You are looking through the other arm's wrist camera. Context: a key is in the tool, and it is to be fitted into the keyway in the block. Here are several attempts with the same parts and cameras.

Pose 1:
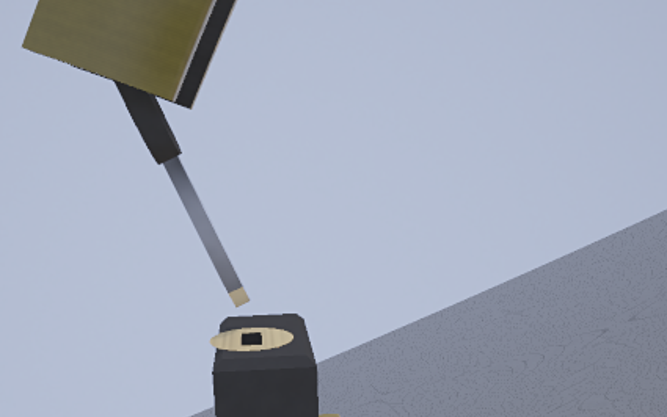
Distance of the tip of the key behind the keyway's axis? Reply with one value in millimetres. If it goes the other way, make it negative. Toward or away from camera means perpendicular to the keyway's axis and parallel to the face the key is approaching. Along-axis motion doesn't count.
7.5

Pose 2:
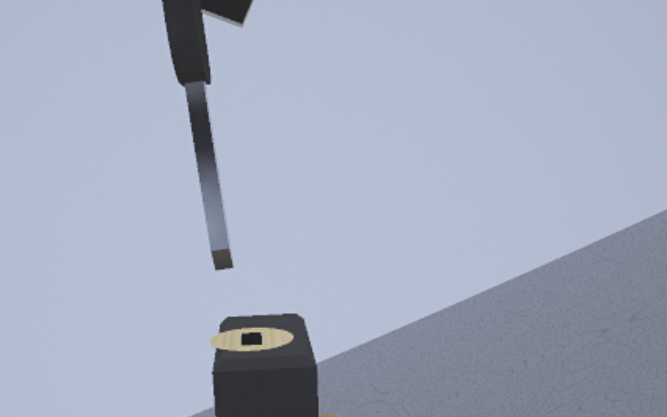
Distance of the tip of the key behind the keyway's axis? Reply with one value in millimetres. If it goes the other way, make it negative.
-6.6

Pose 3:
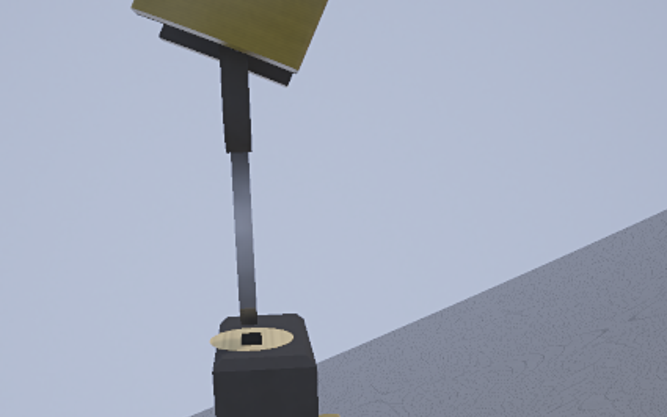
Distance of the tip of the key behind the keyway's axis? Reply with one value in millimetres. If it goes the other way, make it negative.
0.1
